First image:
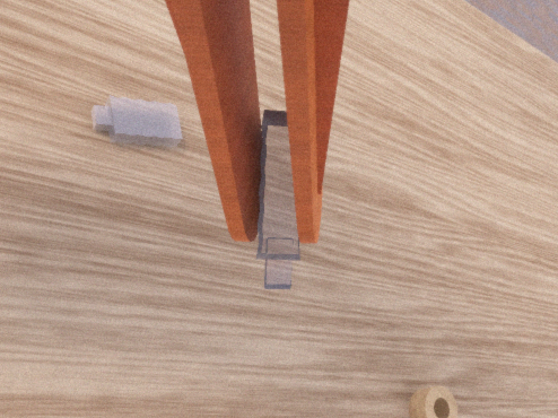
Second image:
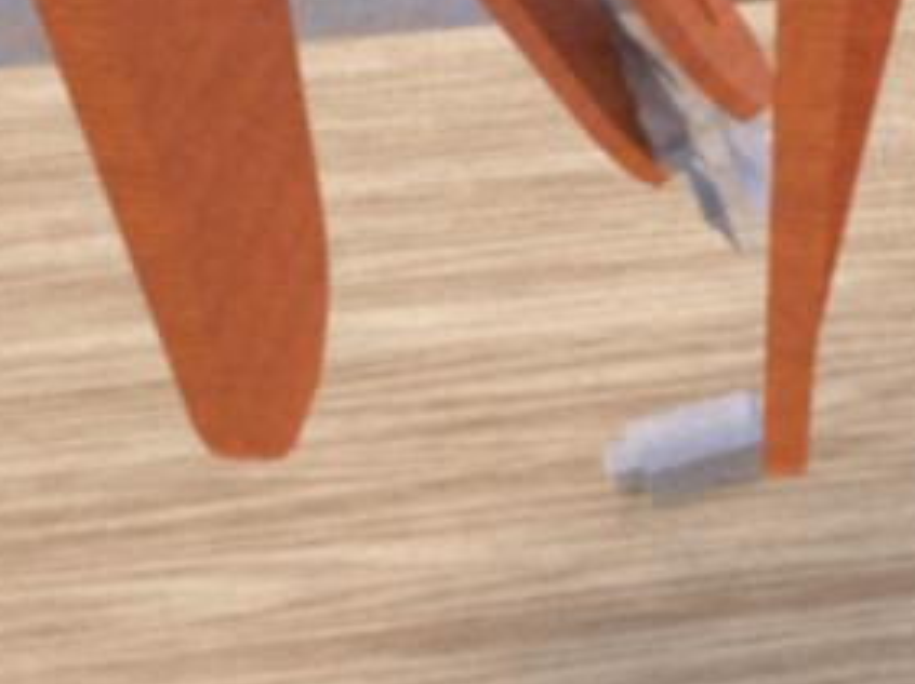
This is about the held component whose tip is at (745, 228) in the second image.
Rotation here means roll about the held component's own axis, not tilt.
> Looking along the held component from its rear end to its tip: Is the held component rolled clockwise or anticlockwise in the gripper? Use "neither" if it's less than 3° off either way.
Anticlockwise

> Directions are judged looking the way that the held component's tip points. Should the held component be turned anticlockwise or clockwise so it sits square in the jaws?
Clockwise

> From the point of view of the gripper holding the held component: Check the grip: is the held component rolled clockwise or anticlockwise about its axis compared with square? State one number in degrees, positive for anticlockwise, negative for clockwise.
7

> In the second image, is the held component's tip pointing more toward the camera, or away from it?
Toward

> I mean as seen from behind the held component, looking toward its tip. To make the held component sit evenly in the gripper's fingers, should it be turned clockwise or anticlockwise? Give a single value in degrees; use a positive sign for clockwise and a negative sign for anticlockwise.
7
